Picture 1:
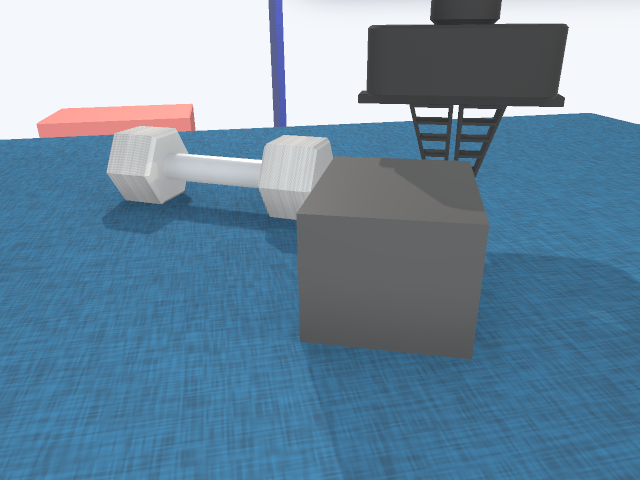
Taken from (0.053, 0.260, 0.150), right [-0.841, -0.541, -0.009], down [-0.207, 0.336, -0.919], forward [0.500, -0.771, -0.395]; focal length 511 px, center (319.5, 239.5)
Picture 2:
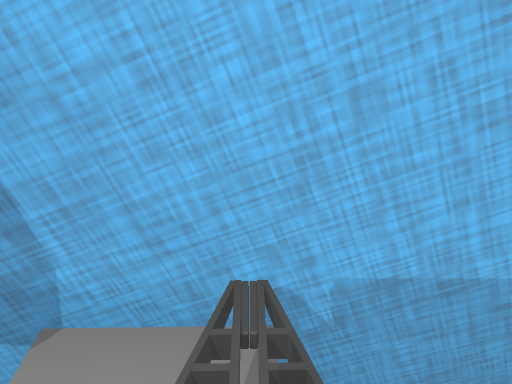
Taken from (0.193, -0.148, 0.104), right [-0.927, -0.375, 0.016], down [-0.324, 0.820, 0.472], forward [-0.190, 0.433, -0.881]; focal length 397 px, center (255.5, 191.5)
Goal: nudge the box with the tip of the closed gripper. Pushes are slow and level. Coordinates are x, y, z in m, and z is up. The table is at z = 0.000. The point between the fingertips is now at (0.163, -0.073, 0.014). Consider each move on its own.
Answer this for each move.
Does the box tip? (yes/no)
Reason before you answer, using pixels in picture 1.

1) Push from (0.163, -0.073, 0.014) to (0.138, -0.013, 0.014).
Center of mass: (393, 242)
Path: (444, 226) to (448, 266)
The push is 0.014 m up, and the edge of the base is 0.059 m past the center of mass.
Tipping takes table friction over about 4.2, and most tables have less.
Answer: no

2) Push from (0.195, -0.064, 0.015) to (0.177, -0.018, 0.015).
Center of mass: (393, 242)
Path: (398, 220) to (394, 247)
The push is 0.015 m up, and the edge of the base is 0.054 m past the center of mass.
Tipping takes table friction over about 3.6, and most tables have less.
Answer: no

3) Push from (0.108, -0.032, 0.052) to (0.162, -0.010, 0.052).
Center of mass: (393, 242)
Path: (517, 204) to (413, 199)
The push is 0.052 m up, and the edge of the base is 0.046 m past the center of mass.
Tipping takes table friction over about 0.9, and most tables have less.
Answer: no
